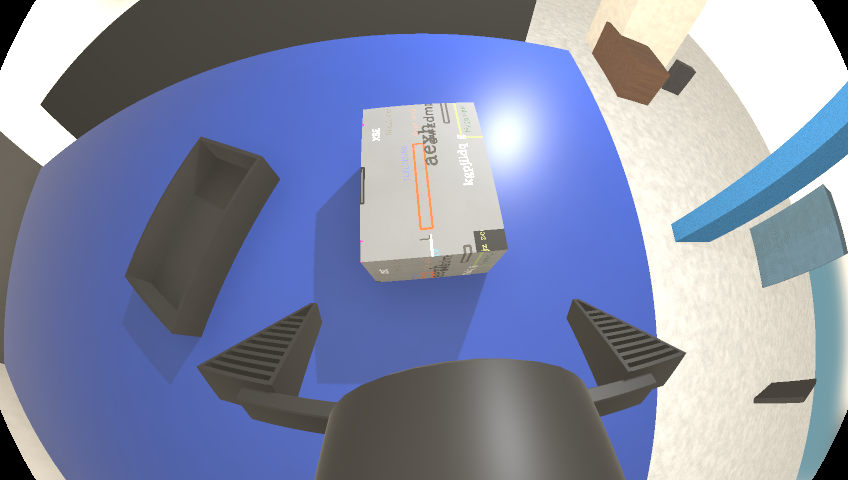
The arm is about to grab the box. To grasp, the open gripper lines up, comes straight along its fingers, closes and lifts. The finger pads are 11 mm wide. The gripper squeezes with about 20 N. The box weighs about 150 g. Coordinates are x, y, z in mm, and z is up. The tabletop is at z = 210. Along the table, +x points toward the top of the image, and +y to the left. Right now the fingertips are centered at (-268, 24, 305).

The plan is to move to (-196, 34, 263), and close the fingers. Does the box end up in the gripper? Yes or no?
Yes

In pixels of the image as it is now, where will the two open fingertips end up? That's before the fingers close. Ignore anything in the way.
(340, 204) and (509, 204)

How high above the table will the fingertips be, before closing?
53 mm

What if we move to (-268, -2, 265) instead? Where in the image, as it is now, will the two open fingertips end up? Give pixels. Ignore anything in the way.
(390, 321) and (575, 313)

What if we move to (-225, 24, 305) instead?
(328, 219) and (557, 219)

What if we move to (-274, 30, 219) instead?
(354, 332) and (506, 330)

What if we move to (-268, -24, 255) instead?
(430, 322) and (594, 312)
